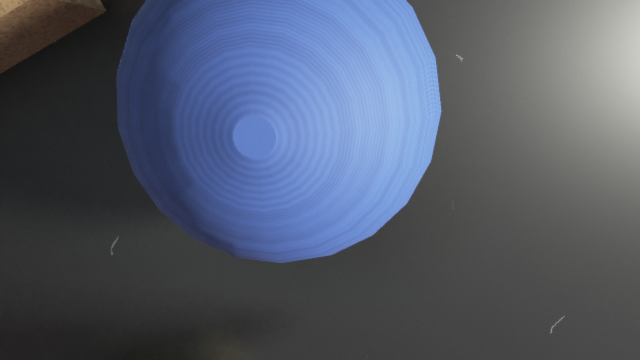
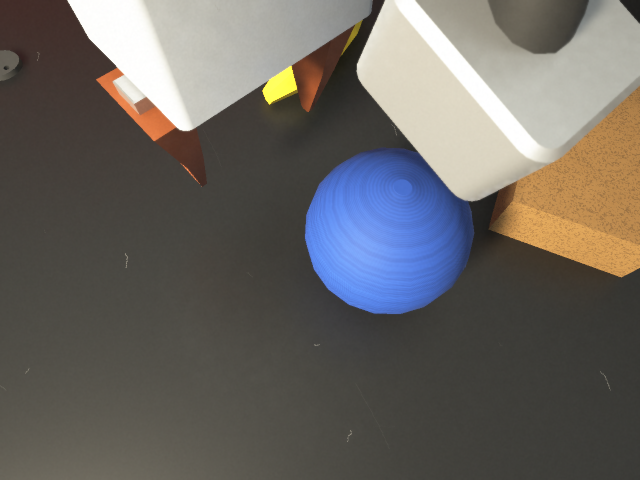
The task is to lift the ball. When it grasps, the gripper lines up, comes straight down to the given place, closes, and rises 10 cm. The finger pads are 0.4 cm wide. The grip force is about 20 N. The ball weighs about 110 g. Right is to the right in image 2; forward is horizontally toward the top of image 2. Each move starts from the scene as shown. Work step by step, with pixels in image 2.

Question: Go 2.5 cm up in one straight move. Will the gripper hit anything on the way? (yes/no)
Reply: Path of the gripper's tip: [256, 143] to [249, 105]
Height above the table: 3.7 cm to 6.2 cm
Nothing is in the way.
Answer: no

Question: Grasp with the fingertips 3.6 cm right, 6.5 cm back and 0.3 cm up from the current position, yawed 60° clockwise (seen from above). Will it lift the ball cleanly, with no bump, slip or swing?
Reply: Open fingertips: [263, 248] and [411, 292]
Their height above the table: 4.0 cm
Way in: a finger hits the ball at [422, 271].
Answer: No.
